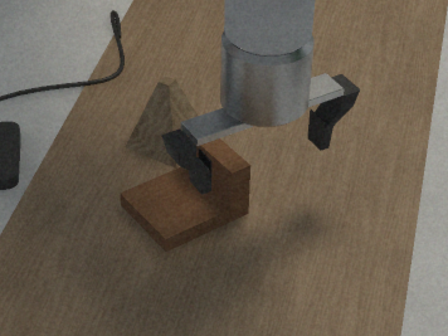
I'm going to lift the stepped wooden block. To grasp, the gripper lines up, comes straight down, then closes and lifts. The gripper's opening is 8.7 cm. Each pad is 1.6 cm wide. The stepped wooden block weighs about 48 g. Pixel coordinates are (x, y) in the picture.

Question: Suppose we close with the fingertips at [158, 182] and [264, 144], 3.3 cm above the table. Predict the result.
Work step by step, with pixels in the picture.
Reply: Way in: clear.
The fingers overlap it by 1.2 cm from their tips.
Width at the pads: 1.6 cm
Once gripped, the pads press on it head-on.
Weight: about 48 g
Center of mass: [196, 188], 1.6 cm horizontally from the middle of where it's gripped
The pads can hold that.
Answer: It's held firmly, and lifts cleanly.
